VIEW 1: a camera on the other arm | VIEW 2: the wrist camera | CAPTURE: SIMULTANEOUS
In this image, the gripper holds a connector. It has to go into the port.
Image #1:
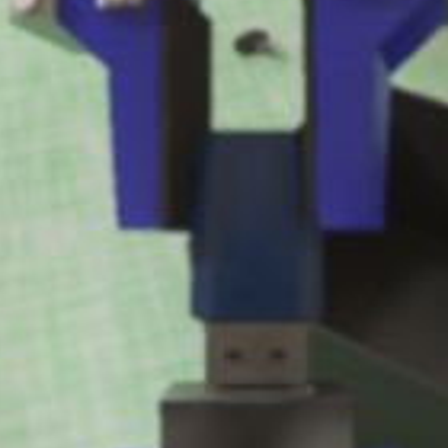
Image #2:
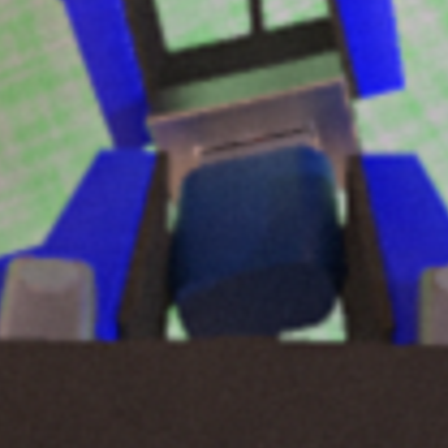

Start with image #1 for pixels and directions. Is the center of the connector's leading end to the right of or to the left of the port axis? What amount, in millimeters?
0 mm

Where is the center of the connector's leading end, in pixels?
x=255, y=383

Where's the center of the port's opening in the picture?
x=256, y=388

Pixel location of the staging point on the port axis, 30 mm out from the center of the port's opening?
x=256, y=175

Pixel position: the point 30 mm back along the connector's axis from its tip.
x=256, y=169

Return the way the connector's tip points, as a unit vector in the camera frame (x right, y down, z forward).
[0.00, 0.99, -0.17]

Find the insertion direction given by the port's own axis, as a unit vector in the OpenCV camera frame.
[0.00, 0.99, -0.17]

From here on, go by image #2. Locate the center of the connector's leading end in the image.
x=258, y=157

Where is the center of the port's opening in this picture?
x=259, y=155

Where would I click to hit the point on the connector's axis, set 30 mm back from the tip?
x=255, y=279

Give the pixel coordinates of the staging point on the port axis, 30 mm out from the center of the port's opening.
x=256, y=275

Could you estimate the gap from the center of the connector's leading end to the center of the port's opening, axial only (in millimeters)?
1 mm

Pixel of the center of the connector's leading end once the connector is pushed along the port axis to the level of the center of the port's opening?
x=259, y=155

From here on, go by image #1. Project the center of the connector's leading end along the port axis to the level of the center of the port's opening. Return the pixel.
x=255, y=388
